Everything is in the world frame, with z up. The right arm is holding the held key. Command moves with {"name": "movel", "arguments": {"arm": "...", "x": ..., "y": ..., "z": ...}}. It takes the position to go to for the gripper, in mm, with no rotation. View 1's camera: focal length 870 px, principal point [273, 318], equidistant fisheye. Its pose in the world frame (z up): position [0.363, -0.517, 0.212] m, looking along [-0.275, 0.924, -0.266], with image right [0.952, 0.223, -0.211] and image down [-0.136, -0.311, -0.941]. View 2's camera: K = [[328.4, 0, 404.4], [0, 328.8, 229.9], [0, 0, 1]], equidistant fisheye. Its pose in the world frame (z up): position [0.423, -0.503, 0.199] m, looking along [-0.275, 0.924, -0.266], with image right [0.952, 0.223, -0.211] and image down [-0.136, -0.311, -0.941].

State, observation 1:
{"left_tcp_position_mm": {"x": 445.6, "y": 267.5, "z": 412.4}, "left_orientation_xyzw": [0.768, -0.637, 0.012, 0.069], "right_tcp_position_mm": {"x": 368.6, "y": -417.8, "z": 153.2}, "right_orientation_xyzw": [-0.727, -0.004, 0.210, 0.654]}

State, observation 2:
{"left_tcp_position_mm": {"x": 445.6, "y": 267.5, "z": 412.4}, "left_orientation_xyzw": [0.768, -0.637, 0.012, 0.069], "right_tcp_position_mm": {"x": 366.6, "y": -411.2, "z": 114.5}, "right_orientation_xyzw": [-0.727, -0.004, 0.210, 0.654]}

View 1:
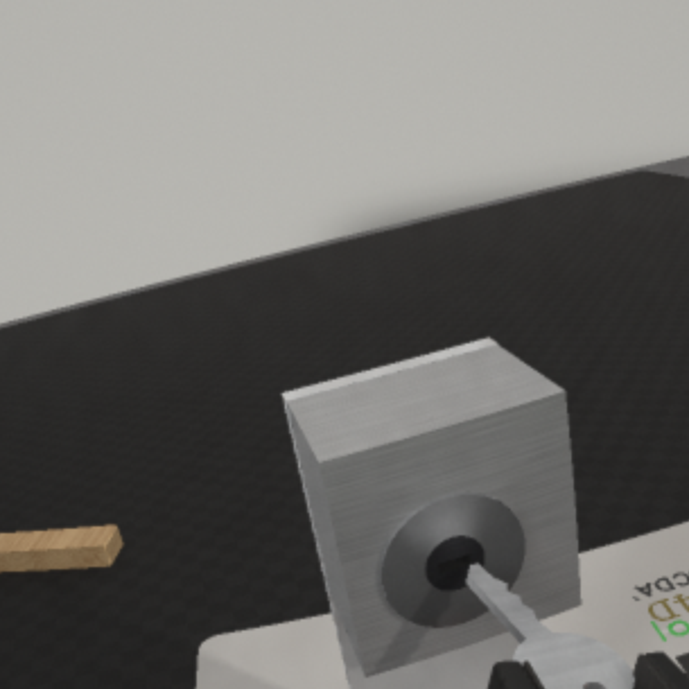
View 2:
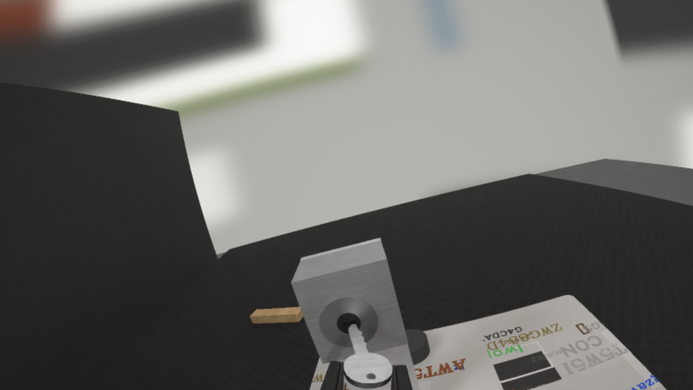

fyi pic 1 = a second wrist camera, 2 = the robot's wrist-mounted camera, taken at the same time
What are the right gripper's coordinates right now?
{"x": 366.6, "y": -411.2, "z": 114.5}

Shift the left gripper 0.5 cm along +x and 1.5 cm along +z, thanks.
{"name": "movel", "arguments": {"arm": "left", "x": 450.6, "y": 267.5, "z": 427.4}}

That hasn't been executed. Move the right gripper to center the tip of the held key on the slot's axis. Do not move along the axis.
{"name": "movel", "arguments": {"arm": "right", "x": 364.3, "y": -412.2, "z": 114.6}}
